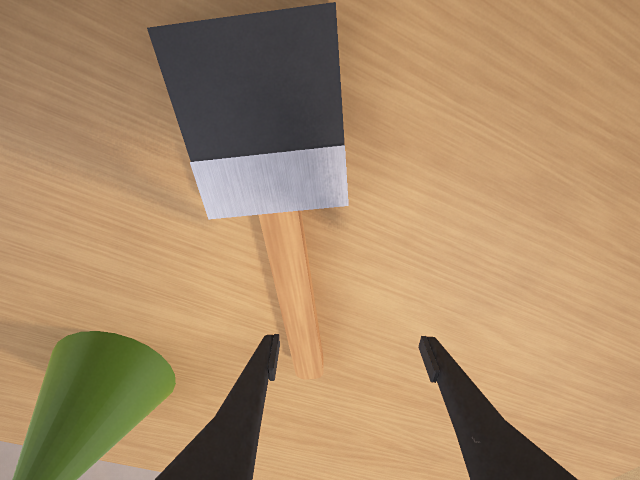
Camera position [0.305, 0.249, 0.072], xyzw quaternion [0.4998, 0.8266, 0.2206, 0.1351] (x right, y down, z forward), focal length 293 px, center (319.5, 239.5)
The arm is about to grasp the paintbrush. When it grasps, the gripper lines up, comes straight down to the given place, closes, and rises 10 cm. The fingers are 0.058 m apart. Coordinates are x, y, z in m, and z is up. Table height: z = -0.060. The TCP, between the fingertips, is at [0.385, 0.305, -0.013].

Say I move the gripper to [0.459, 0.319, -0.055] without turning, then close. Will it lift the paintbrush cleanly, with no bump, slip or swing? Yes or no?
Yes

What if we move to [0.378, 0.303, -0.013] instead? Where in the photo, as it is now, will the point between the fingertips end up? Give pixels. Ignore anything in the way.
[354, 328]

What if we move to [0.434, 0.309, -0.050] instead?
[309, 342]
